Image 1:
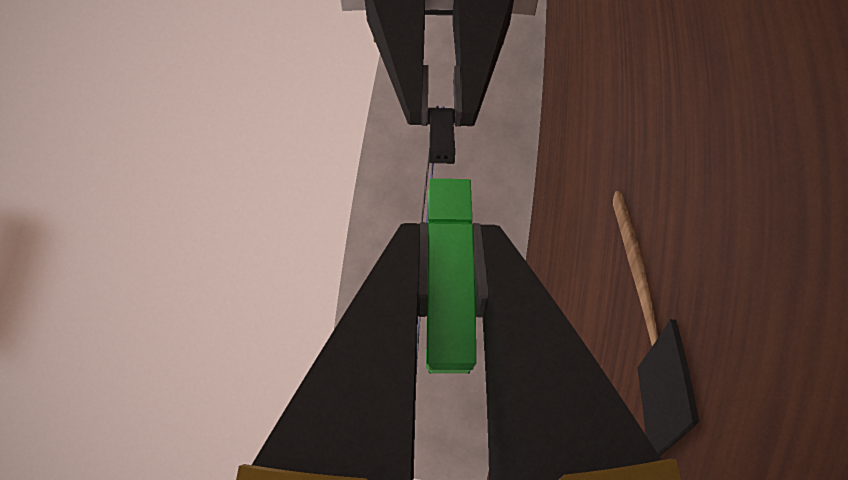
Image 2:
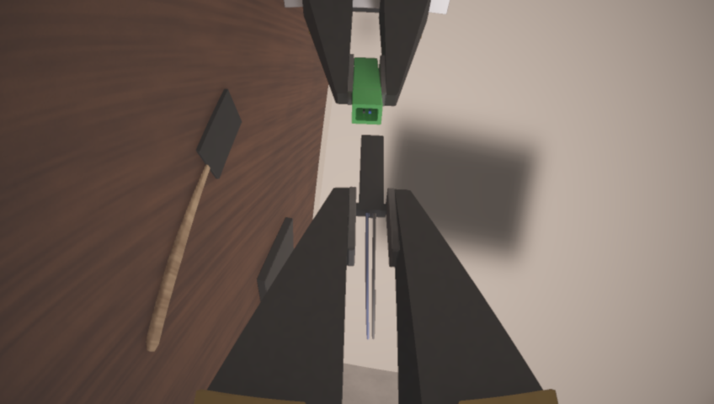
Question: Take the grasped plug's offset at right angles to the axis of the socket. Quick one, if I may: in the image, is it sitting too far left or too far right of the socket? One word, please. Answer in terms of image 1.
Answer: left

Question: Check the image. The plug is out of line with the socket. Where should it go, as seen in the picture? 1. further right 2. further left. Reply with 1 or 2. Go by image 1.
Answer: 1

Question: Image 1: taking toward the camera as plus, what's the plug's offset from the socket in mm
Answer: -2.1 mm

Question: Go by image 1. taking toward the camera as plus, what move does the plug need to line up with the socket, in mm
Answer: +2.1 mm

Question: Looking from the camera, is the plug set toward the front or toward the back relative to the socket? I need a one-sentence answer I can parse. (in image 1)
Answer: It is set toward the back.

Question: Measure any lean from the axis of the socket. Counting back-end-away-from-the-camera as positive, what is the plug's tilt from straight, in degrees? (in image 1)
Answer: 20.3 degrees
